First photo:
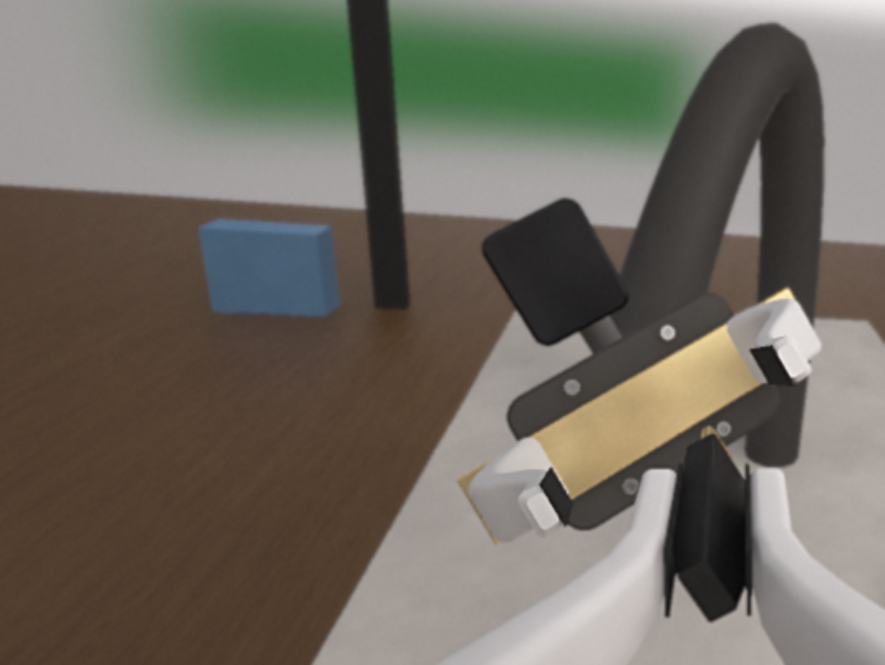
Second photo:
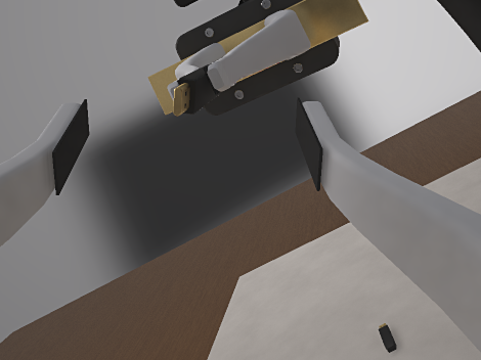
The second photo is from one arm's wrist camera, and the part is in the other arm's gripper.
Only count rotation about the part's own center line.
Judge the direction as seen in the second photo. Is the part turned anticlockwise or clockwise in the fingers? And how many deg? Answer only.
30° clockwise

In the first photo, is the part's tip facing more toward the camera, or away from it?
away

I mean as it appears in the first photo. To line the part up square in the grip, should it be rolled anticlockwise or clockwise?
clockwise
